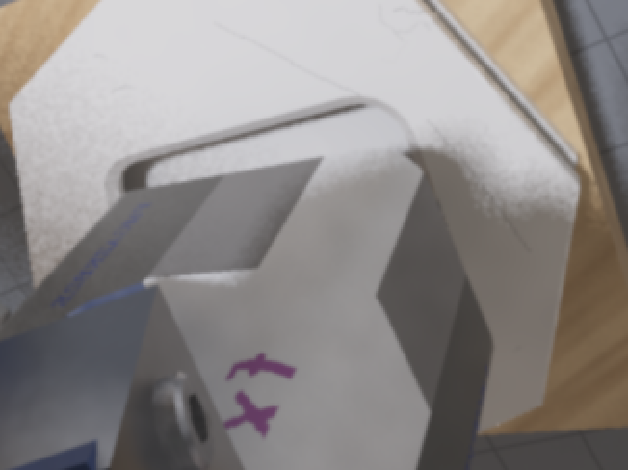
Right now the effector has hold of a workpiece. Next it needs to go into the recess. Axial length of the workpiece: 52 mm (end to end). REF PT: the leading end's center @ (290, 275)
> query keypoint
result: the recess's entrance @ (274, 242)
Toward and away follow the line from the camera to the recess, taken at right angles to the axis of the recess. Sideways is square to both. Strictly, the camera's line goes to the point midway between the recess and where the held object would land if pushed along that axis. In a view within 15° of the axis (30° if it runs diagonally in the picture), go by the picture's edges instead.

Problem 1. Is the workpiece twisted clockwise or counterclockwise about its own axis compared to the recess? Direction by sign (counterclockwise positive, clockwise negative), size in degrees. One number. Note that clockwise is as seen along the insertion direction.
0
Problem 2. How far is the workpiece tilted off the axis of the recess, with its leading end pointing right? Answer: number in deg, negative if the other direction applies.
0
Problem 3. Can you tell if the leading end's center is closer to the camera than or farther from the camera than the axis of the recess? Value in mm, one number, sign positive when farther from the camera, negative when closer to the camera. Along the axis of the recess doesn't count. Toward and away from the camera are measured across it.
-5
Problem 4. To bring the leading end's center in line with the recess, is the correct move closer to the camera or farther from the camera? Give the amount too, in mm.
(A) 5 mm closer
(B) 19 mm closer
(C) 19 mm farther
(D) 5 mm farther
D
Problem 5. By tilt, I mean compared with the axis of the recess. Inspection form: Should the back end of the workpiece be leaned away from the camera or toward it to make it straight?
The back end should be leaned 9° toward the camera.
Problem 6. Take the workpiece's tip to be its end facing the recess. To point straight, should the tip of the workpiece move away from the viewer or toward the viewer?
away
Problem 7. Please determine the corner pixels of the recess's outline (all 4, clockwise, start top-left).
(102, 173), (388, 98), (468, 319), (186, 353)
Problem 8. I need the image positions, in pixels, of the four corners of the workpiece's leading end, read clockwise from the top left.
(106, 195), (410, 141), (502, 366), (205, 369)
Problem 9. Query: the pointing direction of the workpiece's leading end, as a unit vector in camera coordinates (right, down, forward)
[0.39, -0.47, 0.79]
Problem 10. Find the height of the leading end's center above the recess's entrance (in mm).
13
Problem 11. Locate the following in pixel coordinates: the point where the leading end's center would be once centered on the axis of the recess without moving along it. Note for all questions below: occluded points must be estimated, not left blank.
(250, 283)
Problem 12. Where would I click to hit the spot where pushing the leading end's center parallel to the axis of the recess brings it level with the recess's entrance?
(312, 233)
